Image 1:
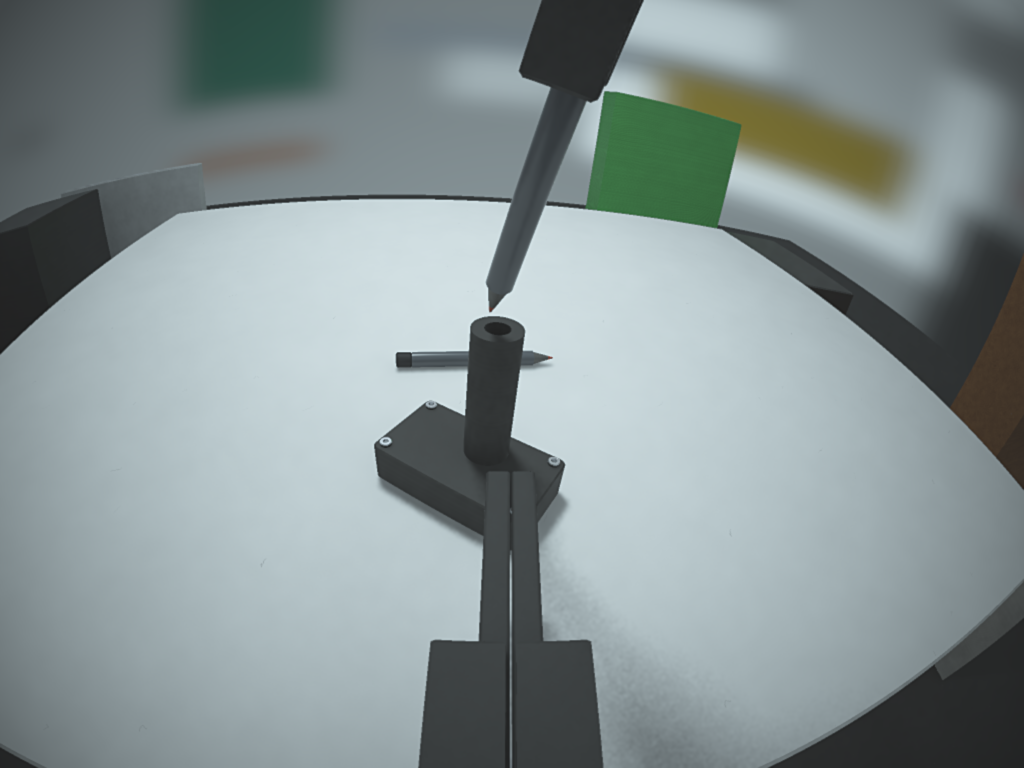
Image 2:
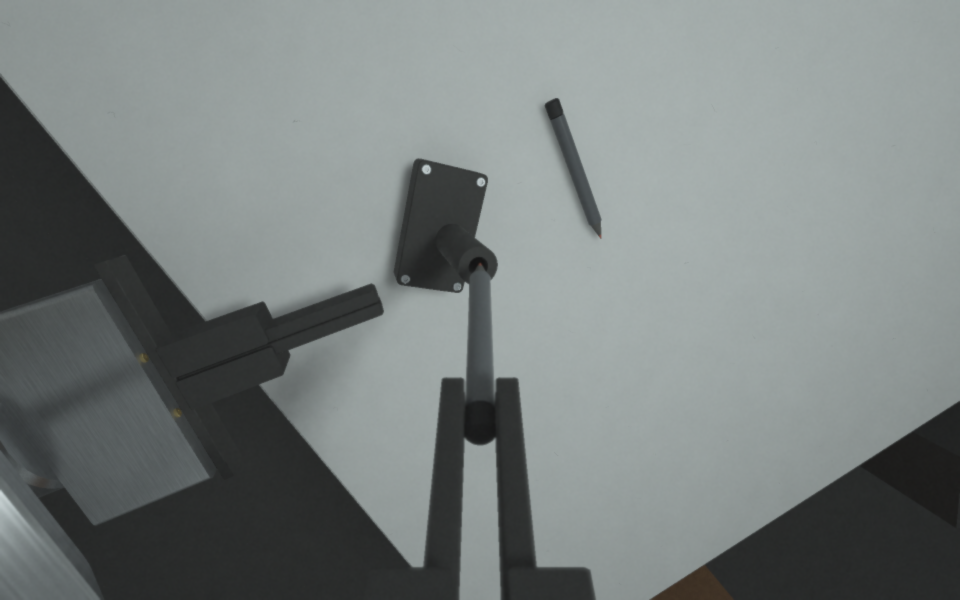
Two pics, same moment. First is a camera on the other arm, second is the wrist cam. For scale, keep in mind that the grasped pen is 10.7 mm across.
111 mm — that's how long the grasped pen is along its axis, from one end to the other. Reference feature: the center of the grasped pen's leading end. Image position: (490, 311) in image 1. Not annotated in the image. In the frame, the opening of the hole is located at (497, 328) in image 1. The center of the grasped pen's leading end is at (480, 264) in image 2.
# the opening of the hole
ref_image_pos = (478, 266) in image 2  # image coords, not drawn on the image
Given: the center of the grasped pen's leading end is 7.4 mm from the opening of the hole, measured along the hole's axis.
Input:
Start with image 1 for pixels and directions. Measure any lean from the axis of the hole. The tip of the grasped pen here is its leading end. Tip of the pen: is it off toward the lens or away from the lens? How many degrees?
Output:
Away from the lens, 19°

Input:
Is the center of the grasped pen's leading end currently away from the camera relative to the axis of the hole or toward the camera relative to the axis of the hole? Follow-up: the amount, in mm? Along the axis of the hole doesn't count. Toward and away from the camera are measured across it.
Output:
0.3 mm toward

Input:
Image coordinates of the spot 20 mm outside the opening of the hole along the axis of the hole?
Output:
(502, 283)

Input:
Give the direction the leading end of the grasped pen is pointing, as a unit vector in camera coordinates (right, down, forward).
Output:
[-0.26, 0.54, 0.80]

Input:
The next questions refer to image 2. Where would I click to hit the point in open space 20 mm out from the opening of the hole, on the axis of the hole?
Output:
(489, 277)

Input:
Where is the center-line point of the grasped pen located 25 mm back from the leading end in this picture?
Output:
(480, 290)

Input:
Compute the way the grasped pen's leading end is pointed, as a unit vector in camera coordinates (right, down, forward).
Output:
[0.00, -0.58, 0.82]

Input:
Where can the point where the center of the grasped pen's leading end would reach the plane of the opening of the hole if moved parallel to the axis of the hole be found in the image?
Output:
(476, 260)

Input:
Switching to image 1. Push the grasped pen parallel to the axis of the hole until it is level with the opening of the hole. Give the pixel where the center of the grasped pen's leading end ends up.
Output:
(488, 327)

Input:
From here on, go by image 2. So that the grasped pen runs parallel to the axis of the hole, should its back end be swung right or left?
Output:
Right

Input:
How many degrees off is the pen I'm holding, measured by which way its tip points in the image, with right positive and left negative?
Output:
16°
